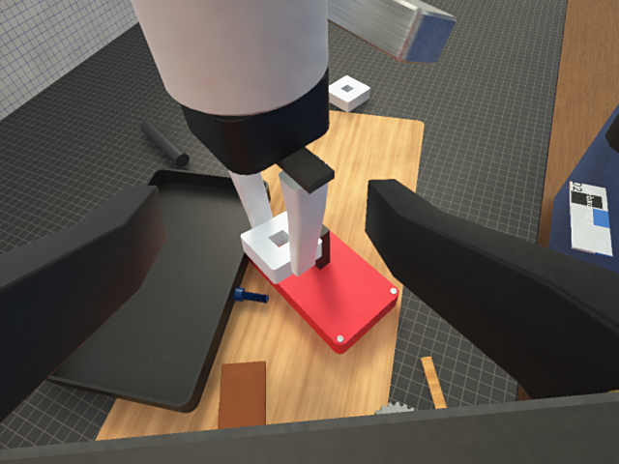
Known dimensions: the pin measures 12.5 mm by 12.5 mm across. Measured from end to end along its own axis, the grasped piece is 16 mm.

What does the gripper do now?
Tilt the grasped piece's top 3° to the left and 8° nearer to the camera, pivoting on its leading end. Twist it 3° anticlockwise, as seen from its top. Shift the grasped piece 31.0 mm to the right and 21.7 mm further from the camera. Then slide it straight on.
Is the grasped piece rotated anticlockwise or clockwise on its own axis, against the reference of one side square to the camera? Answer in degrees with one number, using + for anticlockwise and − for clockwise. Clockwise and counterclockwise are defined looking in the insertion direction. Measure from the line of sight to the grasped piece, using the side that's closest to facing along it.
+32
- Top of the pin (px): [319, 229]
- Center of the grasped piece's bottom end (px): [282, 252]
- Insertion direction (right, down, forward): [0.05, 0.60, 0.80]
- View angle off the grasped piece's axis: 43°
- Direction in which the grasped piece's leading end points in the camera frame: [0.01, 0.71, 0.70]
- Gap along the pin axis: 4.8 mm
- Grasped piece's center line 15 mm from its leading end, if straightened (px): [280, 241]
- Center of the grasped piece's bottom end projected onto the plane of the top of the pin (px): [282, 256]
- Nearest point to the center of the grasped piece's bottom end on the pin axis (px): [318, 226]
